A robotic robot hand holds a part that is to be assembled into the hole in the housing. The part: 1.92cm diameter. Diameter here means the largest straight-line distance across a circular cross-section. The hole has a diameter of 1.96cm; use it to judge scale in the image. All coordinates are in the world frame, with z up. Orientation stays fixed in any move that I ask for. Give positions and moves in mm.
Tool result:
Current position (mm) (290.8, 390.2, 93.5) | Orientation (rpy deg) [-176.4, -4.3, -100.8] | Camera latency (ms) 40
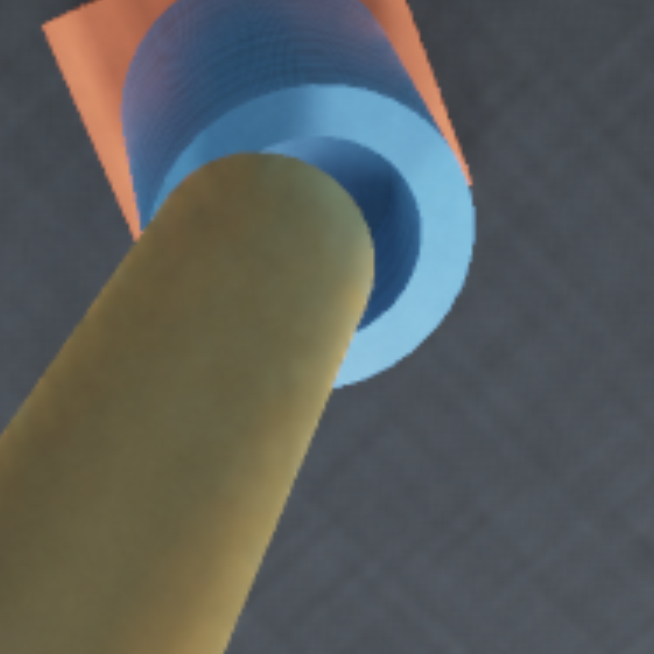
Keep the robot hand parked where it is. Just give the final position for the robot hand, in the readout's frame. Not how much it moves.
(290.8, 390.2, 93.5)
